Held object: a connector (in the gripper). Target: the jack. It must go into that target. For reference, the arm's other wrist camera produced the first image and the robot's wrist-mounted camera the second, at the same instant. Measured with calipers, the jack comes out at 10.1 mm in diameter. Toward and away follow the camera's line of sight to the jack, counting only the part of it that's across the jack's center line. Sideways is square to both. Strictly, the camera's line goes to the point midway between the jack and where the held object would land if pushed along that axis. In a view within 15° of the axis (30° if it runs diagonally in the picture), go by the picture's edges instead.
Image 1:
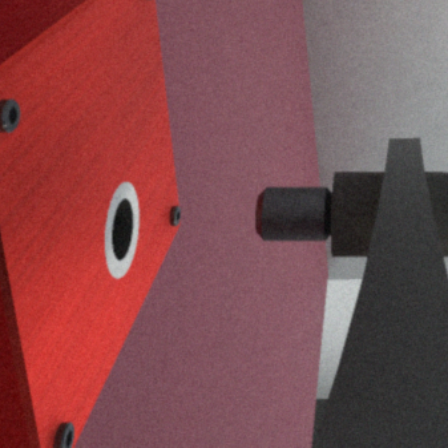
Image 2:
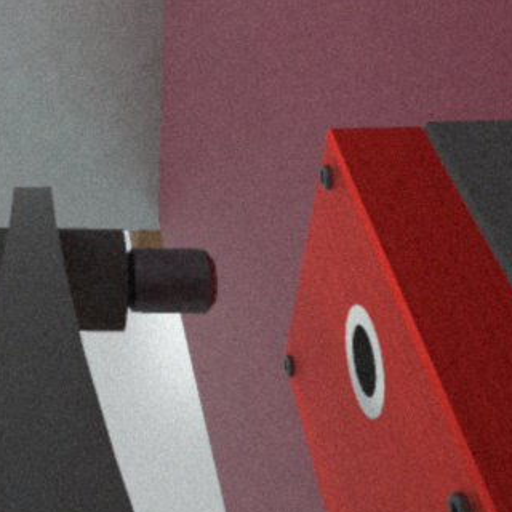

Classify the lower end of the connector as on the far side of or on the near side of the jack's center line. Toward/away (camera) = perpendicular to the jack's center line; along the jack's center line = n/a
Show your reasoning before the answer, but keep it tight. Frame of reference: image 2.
Image 2: tip at x=213, y=281, jack at x=364, y=360
Image 1: tip at x=258, y=213, jack at x=122, y=229
Let g be the gap along the axis, d the offset away from image 2's camera, and s the offset downward in image 2
s ≈ -11.8 mm
In image 2 it looks 20.5 mm out along the axis: 0.95 g + 0.3 d + 0.01 s = 20.5
In image 1 it looks -2.2 mm across the axis (down is positive): -1.0 d - 0.08 s = -2.2
Solving: g = 20.7 mm, d = 3.1 mm
=> far side
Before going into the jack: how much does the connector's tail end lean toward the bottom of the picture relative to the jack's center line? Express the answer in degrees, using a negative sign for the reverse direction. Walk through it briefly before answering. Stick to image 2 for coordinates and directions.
Tip at x=213, y=281
20 mm back along its center line: x=84, y=279
If it were straight, that would be at x=84, y=284
The difference has a component of 5.1 px toward the top of the picture
At about 6.77 px/mm, that's 5.1 / 6.77 = 0.8 mm
Its tail end leans asin(0.8 / 20) = 2° that way, so its tip points toward the bottom of the picture
=> -2
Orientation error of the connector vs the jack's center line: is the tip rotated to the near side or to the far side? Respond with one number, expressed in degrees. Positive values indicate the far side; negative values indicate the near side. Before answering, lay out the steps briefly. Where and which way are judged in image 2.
If it were straight, the connector would be seen about 80° from end-on
It's seen about 79° from end-on
Its tail end leans 80 - 79 = 1° to the near side, so its tip points to the far side
=> 1
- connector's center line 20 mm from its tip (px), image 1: x=365, y=213
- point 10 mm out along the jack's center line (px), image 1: x=181, y=227
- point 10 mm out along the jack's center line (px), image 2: x=296, y=362
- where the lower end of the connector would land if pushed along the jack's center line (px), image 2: x=346, y=277
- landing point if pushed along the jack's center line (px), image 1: x=147, y=216
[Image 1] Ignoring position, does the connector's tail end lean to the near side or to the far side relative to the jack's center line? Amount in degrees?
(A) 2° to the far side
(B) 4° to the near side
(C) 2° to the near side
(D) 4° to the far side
A
